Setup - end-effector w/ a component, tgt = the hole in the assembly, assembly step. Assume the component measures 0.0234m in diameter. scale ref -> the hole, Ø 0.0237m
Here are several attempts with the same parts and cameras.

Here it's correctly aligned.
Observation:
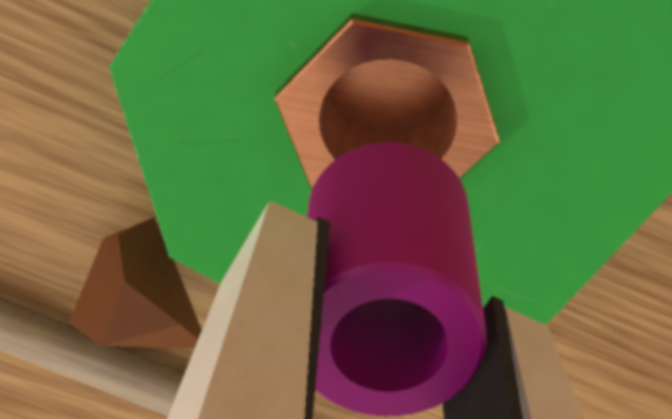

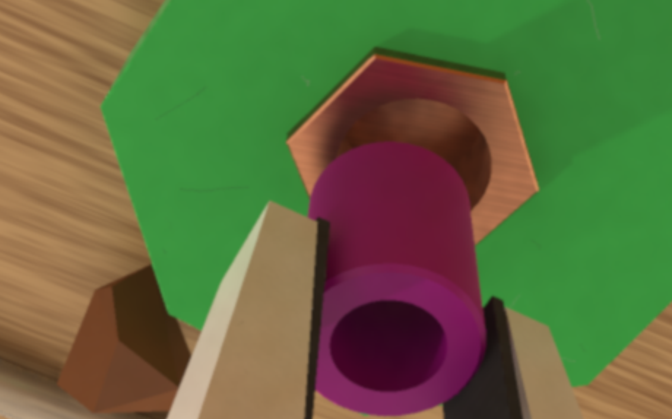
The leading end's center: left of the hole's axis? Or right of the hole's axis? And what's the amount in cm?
0.38 cm left

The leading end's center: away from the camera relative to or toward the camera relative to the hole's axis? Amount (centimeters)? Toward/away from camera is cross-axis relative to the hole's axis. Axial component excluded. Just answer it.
0.24 cm away

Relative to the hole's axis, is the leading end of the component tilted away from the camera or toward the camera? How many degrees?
0°

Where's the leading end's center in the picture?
(389, 211)

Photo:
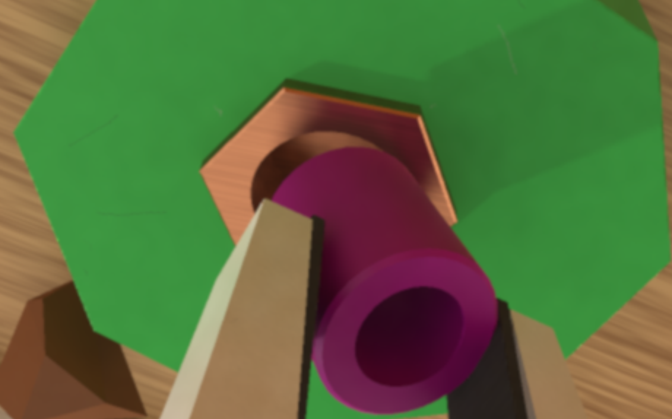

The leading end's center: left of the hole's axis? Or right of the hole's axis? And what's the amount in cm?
0.25 cm right

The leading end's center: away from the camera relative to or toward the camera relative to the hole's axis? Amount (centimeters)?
0.05 cm toward

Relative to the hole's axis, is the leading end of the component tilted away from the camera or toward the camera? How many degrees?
9° away

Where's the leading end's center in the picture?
(344, 219)

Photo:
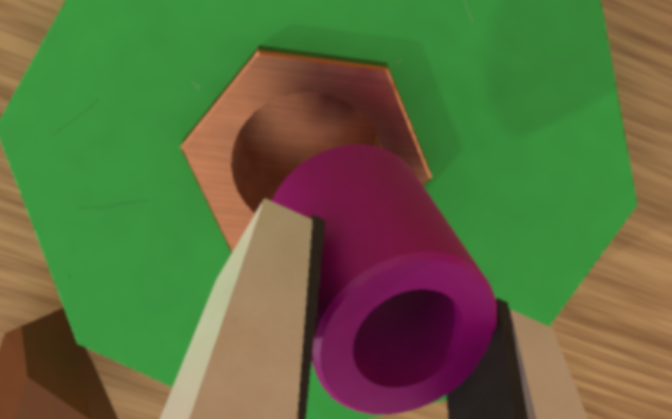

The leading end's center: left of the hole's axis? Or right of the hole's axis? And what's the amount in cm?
0.57 cm right

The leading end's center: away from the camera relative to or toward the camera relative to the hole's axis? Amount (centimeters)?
0.29 cm away

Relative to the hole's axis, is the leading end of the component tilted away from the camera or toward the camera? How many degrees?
6° toward

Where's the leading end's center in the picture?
(346, 216)

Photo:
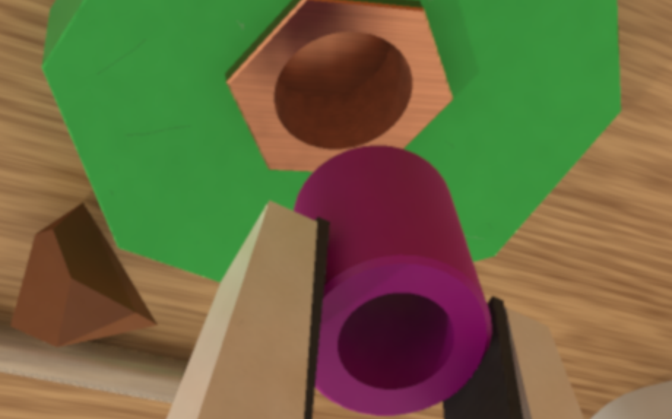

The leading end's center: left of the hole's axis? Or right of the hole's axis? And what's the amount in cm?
0.15 cm left

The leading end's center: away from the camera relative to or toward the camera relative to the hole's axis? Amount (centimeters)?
0.28 cm away

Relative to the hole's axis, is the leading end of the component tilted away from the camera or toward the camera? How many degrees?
11° away

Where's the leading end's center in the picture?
(373, 216)

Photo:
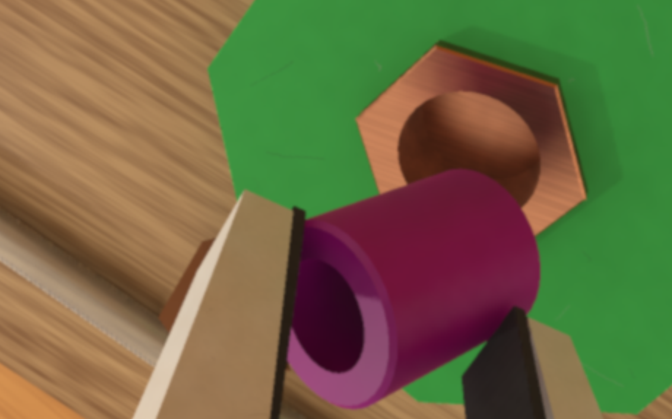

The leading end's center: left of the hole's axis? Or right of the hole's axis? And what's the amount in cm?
0.62 cm right

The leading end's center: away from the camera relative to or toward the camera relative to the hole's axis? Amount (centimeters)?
0.10 cm away

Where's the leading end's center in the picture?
(472, 250)

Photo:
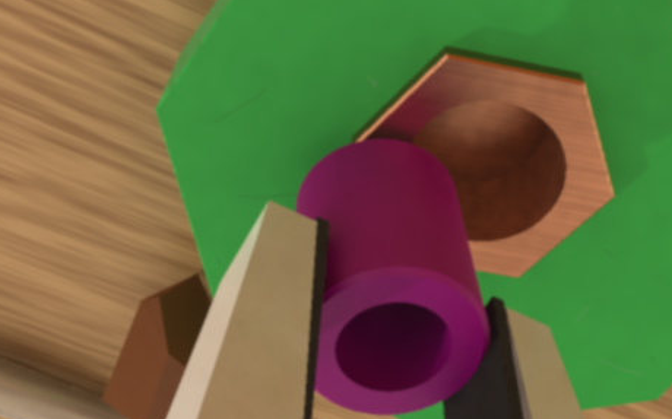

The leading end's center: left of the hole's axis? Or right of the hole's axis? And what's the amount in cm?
1.59 cm left

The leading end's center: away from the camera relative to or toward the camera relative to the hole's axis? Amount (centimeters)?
0.36 cm away

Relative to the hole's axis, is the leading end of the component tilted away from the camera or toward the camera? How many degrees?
3° toward

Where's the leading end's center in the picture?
(376, 207)
